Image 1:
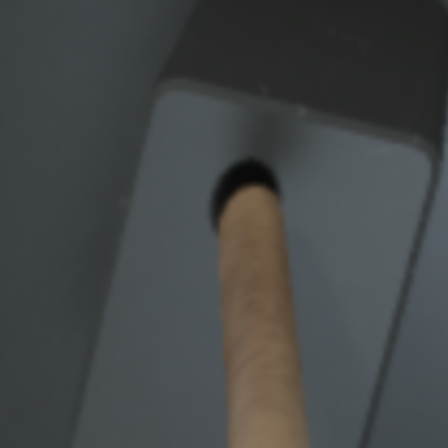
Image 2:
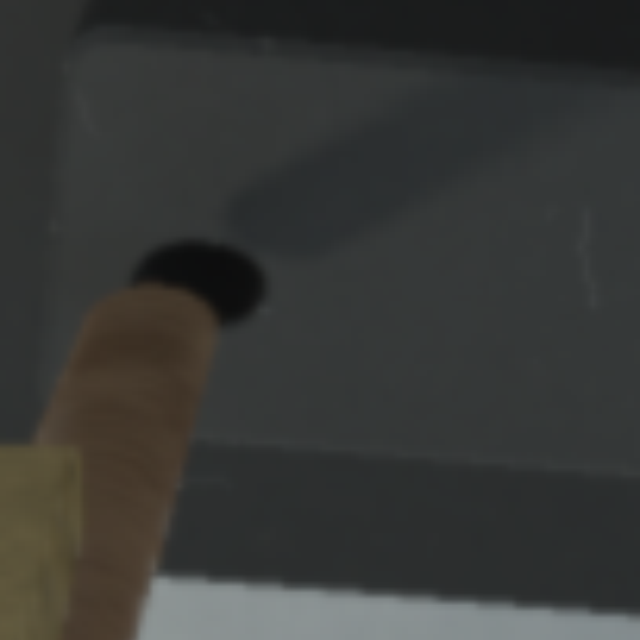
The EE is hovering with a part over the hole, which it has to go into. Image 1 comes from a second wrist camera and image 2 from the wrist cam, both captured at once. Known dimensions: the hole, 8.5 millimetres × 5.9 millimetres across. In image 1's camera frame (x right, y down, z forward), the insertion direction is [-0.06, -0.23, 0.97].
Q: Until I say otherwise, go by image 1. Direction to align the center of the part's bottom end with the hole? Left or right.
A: left
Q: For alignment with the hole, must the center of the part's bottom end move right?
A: no
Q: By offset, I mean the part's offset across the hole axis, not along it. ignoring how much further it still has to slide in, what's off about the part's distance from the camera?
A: it's too close
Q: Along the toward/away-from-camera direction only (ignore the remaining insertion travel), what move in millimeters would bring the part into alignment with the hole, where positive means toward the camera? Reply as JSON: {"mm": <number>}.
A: {"mm": -2.3}
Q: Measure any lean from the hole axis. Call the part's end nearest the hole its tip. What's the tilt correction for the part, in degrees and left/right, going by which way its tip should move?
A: 9° right
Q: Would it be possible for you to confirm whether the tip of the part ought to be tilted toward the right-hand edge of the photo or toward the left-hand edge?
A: It ought to be tilted toward the right-hand edge.
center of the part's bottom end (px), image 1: [251, 229]
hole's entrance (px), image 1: [245, 203]
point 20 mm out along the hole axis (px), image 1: [216, 289]
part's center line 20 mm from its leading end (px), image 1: [259, 330]
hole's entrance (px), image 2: [200, 286]
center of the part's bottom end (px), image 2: [150, 330]
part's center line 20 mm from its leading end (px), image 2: [121, 417]
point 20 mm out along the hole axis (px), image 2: [171, 415]
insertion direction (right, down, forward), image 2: [-0.03, -0.18, 0.98]
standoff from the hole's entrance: 11.1 mm
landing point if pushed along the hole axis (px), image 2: [167, 262]
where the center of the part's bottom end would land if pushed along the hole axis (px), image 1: [265, 185]
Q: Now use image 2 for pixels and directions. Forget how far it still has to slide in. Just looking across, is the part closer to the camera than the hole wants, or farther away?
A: closer
